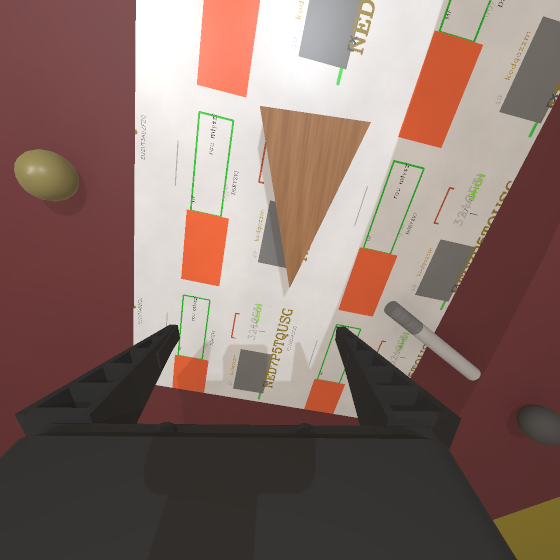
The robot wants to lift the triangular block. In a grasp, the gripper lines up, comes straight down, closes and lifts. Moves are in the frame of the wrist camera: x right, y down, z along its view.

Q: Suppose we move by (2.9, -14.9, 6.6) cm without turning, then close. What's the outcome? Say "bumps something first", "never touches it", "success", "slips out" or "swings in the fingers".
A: bumps something first

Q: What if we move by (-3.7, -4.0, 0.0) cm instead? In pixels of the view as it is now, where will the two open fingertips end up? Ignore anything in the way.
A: (105, 250) and (262, 252)

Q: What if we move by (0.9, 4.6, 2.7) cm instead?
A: (212, 399) and (341, 400)

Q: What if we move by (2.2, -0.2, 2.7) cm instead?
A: (234, 318) and (362, 320)

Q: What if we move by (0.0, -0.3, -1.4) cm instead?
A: (166, 332) and (342, 334)

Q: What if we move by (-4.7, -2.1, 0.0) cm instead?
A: (83, 288) and (240, 290)

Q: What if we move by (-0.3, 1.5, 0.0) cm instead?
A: (173, 362) and (330, 364)

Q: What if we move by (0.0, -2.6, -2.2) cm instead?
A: (157, 279) and (347, 282)

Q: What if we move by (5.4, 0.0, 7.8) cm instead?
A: (284, 311) and (381, 313)
